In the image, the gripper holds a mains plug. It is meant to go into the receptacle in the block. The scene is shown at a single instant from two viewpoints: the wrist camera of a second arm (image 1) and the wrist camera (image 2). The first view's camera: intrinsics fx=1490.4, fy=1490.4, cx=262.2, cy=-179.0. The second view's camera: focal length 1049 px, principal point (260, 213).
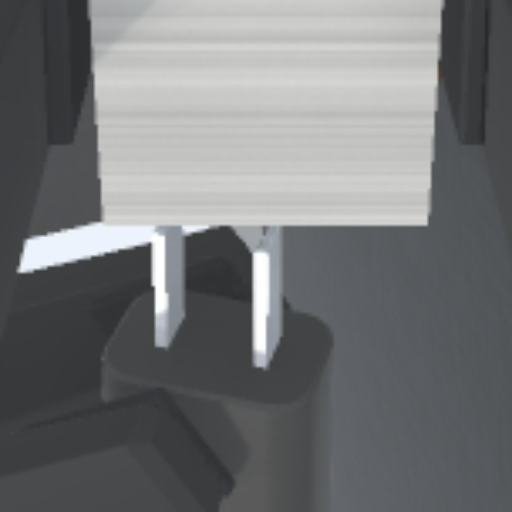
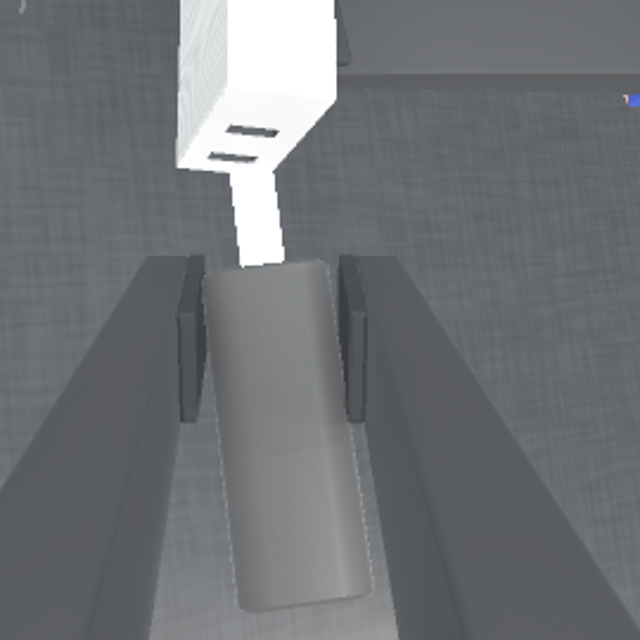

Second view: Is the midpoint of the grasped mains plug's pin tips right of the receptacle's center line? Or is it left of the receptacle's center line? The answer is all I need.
right

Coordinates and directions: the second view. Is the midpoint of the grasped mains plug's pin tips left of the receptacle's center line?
no

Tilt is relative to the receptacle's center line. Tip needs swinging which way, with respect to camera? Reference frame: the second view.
Away from the camera.

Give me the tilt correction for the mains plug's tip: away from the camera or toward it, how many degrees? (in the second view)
Away from the camera, 1.9°

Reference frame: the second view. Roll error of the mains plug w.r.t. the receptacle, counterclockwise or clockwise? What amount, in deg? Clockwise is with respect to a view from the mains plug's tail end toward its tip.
counterclockwise, 16.7°

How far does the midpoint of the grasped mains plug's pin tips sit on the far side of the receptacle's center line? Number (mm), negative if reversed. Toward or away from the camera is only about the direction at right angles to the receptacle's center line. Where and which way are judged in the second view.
-9.8
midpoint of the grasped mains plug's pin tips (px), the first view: (217, 226)
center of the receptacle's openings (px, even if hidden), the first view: (300, 174)
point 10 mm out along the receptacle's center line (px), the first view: (299, 240)
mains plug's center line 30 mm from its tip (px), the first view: (219, 428)
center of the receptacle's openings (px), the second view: (242, 145)
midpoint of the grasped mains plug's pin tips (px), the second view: (250, 176)
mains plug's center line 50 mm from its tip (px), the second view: (292, 508)
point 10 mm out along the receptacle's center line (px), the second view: (241, 202)
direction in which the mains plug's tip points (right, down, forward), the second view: [-0.12, -0.96, 0.26]
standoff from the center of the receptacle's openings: 8.9 mm
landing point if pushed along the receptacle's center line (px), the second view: (251, 122)
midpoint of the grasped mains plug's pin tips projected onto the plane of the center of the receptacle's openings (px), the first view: (216, 167)

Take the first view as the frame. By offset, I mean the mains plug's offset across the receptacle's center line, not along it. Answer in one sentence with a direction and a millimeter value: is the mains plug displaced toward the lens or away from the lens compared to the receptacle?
It is displaced 1.2 mm away from the lens.

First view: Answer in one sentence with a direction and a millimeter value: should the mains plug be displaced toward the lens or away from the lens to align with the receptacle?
It should be displaced 1.2 mm toward the lens.

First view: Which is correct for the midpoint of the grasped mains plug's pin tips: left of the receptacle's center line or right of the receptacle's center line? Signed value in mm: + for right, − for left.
-9.8

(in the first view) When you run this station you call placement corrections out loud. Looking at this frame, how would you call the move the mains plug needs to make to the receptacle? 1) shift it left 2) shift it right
2
